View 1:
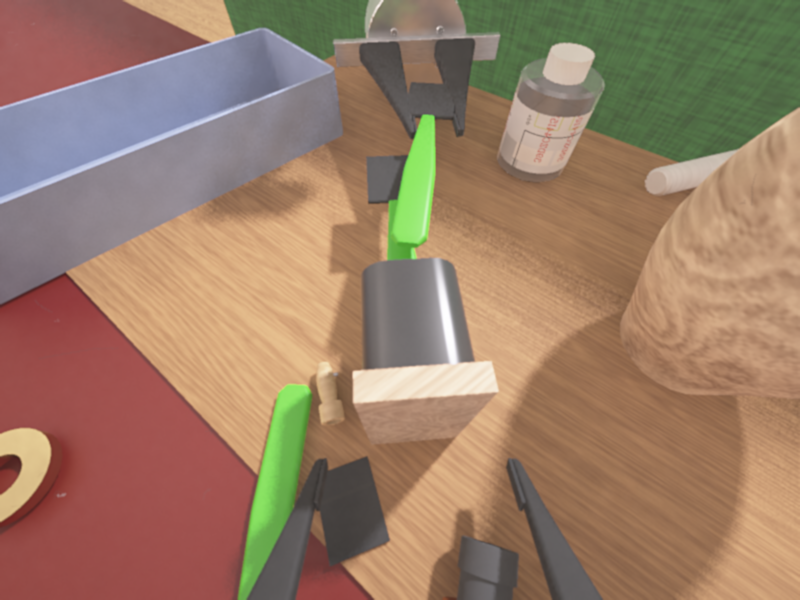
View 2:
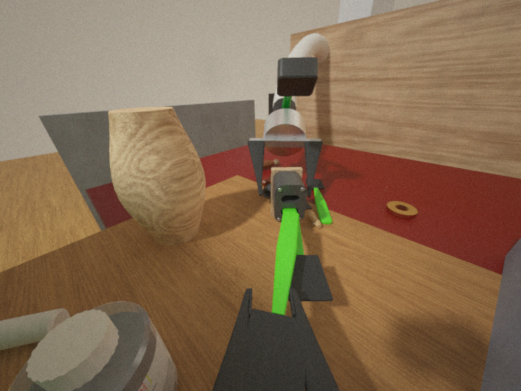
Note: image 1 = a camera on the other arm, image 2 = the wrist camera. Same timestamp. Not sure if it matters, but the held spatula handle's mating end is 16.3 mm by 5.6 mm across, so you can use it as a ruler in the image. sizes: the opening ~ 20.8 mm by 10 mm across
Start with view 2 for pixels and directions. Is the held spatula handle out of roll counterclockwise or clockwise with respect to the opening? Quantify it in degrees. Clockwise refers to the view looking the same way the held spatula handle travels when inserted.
1° clockwise
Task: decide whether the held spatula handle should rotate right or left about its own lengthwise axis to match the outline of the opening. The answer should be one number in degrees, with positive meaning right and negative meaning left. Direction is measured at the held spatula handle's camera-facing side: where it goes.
-1
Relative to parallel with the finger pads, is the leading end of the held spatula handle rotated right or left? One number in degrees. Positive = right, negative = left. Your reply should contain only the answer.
+12
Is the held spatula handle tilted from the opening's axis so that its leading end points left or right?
Right
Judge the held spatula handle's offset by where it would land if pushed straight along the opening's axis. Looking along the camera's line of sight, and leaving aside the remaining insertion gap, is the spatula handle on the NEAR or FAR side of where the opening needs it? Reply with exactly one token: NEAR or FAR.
FAR
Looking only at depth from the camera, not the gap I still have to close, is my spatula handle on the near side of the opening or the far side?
It's on the far side.
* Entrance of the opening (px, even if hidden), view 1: (408, 287)
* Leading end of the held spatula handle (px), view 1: (407, 244)
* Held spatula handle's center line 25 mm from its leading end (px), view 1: (414, 205)
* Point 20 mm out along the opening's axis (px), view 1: (403, 248)
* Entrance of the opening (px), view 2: (290, 199)
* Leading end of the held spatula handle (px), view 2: (291, 212)
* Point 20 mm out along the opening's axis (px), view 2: (293, 208)
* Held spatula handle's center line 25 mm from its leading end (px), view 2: (289, 228)
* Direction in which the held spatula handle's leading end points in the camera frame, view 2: [0.21, -0.48, 0.85]
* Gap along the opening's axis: 23.9 mm
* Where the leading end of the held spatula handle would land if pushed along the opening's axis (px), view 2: (288, 200)
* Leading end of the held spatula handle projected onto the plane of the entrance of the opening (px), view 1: (413, 290)
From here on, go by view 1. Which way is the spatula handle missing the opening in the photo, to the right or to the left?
It's missing it to the right.
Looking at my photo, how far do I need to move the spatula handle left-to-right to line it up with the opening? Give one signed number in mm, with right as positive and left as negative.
-2.0 mm
